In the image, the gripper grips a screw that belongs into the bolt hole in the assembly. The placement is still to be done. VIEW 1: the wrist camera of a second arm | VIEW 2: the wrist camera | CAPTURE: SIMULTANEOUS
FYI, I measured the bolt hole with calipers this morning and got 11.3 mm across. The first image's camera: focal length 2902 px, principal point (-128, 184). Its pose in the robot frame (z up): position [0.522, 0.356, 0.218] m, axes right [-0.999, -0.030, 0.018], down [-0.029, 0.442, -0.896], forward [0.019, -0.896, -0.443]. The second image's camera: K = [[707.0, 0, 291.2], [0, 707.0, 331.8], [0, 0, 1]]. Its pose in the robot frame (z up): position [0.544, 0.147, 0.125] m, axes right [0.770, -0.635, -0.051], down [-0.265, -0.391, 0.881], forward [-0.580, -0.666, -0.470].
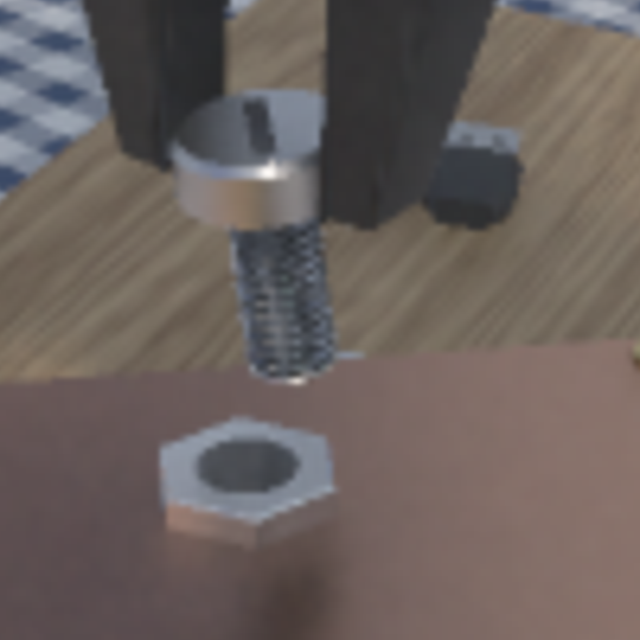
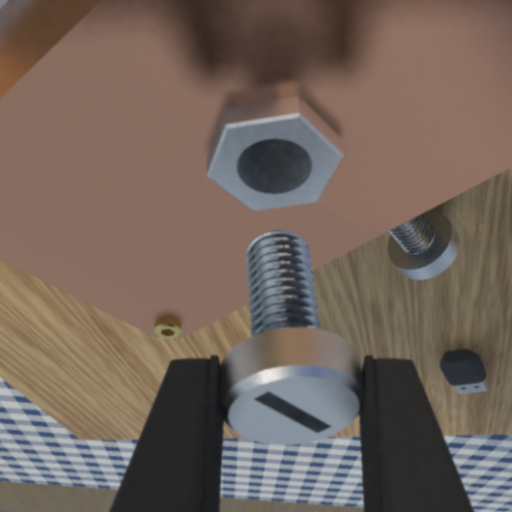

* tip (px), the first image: (293, 361)
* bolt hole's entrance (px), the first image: (246, 465)
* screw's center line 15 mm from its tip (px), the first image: (276, 242)
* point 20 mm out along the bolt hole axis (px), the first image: (238, 302)
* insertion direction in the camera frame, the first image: [0.10, 0.89, 0.44]
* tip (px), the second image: (277, 251)
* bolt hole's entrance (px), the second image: (274, 167)
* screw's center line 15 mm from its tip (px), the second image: (285, 328)
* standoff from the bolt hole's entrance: 8.2 mm
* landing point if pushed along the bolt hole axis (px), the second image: (276, 210)
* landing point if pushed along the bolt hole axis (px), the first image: (296, 426)
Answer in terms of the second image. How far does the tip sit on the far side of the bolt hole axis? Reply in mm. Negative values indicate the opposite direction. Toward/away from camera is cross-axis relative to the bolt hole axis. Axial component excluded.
9.5
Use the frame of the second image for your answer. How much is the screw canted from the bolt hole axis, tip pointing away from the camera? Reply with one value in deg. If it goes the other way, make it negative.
5
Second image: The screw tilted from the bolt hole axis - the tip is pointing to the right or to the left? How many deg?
left, 3°
